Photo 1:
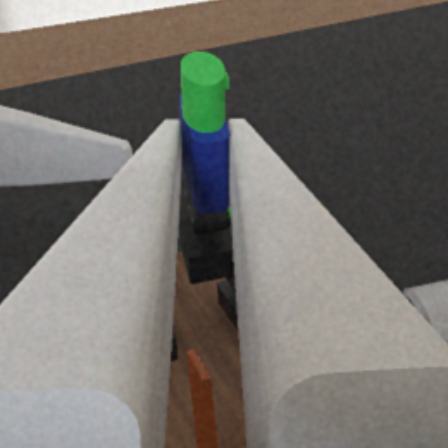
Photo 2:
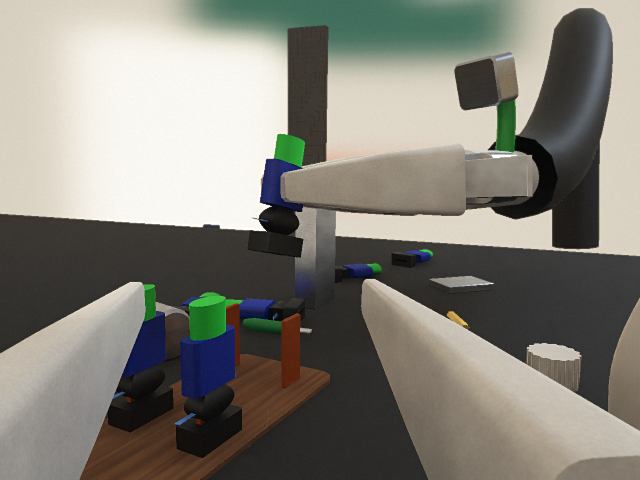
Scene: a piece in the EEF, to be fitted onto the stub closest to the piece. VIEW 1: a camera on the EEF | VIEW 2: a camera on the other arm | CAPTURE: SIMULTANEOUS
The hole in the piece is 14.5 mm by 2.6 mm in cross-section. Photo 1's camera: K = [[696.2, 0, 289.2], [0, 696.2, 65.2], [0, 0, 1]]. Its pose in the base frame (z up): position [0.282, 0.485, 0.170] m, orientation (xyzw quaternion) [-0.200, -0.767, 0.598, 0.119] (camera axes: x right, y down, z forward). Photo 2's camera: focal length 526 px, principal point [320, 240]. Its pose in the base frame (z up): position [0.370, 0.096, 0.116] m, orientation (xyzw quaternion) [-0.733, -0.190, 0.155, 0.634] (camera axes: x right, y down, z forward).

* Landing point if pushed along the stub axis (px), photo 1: [216, 345]
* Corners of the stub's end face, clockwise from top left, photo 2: [283, 319], [296, 313], [298, 313], [285, 320]
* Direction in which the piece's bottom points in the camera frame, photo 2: [-0.14, 0.99, -0.06]
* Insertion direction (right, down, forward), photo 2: [-0.01, 0.99, 0.15]
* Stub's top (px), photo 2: [291, 316]
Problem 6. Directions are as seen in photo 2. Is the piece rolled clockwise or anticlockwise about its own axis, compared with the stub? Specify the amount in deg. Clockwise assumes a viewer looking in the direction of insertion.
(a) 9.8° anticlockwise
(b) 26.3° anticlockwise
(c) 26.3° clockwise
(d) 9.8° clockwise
d
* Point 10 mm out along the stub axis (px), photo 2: [291, 297]
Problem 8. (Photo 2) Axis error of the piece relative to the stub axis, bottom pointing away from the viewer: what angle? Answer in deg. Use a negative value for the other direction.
-11.2
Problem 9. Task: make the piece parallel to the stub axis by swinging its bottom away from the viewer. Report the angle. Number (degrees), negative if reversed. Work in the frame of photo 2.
11.2
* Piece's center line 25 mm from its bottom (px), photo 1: [205, 177]
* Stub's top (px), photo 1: [198, 362]
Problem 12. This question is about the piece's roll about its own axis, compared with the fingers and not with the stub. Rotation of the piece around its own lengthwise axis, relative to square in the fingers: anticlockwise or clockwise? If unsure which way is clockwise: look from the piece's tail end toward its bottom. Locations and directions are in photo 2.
Anticlockwise
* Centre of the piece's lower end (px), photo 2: [274, 253]
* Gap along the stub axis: 32.3 mm
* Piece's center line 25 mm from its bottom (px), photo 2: [281, 204]
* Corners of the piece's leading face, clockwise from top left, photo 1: [175, 223], [221, 215], [241, 275], [190, 285]
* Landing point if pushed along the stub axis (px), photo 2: [274, 316]
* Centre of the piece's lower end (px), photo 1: [206, 248]
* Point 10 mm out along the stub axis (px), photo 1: [194, 332]
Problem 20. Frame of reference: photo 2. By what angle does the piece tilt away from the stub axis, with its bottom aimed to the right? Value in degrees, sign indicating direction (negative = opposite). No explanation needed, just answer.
-8.1
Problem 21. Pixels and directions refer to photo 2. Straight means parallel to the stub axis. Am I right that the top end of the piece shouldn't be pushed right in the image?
Yes
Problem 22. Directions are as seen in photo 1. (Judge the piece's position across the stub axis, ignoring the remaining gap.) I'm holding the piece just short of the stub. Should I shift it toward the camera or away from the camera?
I should shift it toward the camera.
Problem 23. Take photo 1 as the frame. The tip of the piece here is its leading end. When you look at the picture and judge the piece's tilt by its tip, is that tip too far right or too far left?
The tip is too far left.
